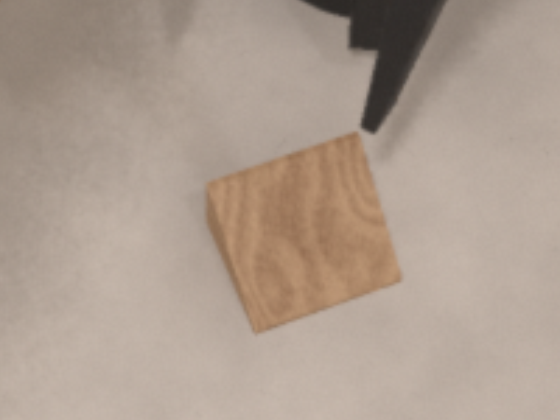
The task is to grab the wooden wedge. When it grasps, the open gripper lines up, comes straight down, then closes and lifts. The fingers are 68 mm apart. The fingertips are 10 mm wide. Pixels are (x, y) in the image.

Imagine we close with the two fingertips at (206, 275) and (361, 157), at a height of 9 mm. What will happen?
It's held firmly, and lifts cleanly.
